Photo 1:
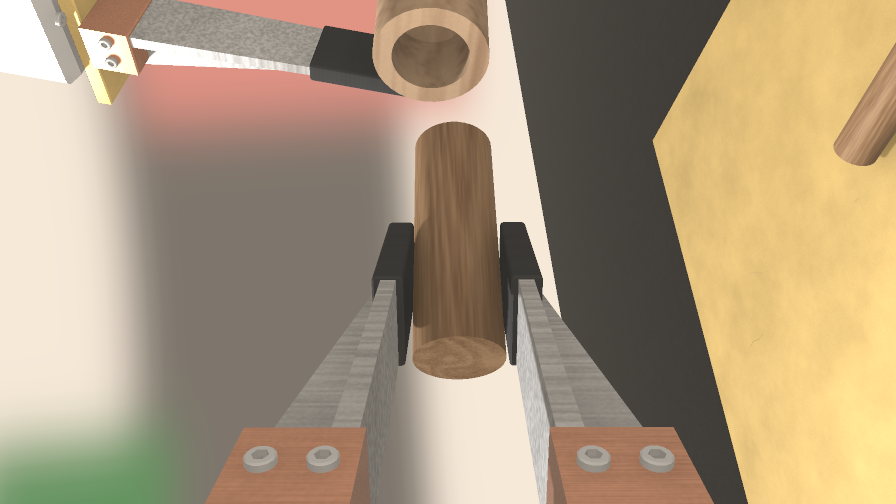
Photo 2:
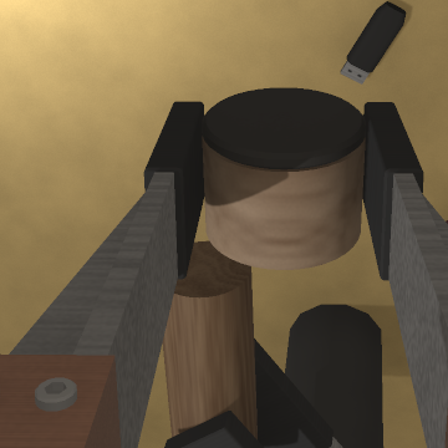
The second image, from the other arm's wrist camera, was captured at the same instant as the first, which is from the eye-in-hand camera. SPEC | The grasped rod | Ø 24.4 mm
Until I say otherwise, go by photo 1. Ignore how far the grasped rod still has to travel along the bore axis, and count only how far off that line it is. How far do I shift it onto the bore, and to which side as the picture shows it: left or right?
7 mm to the left

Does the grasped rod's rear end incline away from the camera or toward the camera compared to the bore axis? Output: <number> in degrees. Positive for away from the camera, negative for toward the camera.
-1

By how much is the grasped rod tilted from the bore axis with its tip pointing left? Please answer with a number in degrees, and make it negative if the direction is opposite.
1

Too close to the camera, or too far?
Too far.

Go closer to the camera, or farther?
Closer.
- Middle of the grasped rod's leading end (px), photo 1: x=453, y=149
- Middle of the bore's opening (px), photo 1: x=430, y=58
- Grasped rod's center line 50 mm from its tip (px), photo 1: x=457, y=279
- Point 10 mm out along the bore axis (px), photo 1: x=430, y=79
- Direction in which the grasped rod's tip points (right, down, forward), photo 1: [-0.02, -0.81, 0.58]
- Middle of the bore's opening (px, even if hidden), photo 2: x=283, y=225
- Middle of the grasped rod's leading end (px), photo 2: x=203, y=268
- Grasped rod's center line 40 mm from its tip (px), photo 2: x=211, y=386
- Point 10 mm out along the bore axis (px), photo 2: x=283, y=260
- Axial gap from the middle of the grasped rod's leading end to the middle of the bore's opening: 19 mm
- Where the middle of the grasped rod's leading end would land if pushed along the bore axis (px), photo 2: x=200, y=204
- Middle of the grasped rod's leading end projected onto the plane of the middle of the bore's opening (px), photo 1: x=453, y=108
